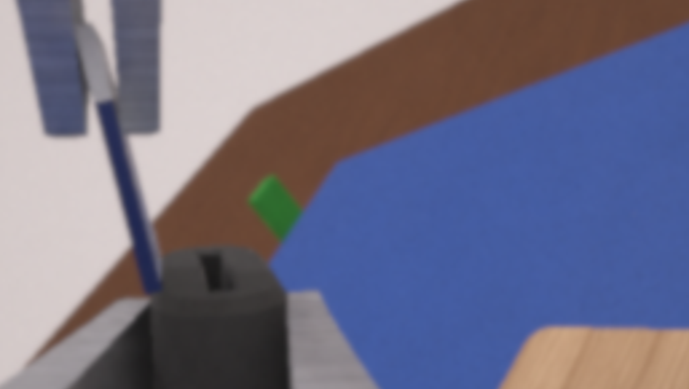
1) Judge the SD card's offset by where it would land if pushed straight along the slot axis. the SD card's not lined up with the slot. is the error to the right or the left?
to the left

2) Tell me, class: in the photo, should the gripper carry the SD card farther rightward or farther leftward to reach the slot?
It should carry it farther rightward.

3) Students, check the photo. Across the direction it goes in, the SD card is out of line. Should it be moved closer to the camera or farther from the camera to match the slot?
Farther

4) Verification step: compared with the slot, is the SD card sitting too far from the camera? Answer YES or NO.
NO

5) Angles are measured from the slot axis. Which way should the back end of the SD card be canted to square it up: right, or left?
It should be canted right.

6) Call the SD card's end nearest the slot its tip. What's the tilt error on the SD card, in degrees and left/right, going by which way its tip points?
12° right
